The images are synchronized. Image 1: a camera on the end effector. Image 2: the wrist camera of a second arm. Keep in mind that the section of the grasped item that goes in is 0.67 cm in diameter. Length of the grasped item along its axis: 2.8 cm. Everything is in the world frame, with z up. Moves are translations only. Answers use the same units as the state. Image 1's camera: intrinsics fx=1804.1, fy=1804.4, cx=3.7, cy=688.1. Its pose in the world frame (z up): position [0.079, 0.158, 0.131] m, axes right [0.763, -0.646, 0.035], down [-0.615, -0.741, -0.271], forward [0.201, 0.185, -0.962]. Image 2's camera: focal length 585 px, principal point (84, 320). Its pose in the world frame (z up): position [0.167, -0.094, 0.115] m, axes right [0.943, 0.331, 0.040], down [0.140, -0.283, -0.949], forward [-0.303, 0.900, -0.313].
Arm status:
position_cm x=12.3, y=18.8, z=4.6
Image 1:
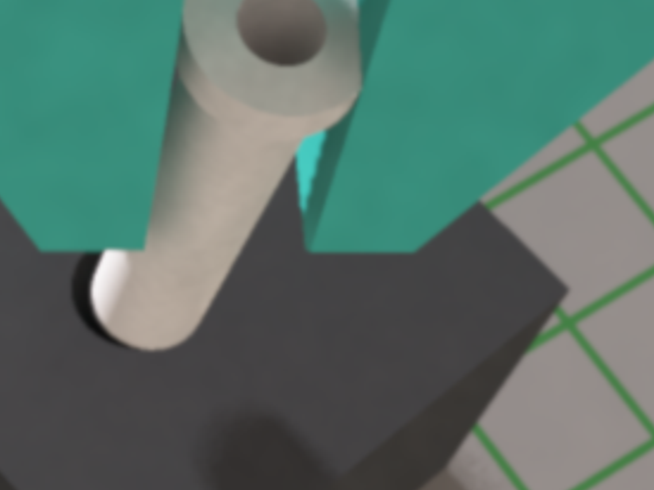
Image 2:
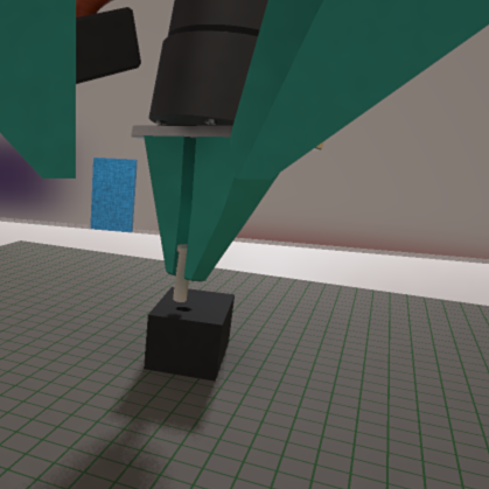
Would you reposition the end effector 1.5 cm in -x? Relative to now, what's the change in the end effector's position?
x=-1.5, y=0.0, z=0.0
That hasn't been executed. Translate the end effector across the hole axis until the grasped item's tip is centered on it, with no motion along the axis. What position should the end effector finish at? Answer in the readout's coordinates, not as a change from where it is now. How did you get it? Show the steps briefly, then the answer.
Now at x=12.3, y=18.8, z=4.6
Move by x=0.2, y=0.3, z=0.0
x: 12.3 + 0.2 = 12.5
y: 18.8 + 0.3 = 19.1
z: 4.6 + 0.0 = 4.6
So: x=12.5, y=19.1, z=4.6
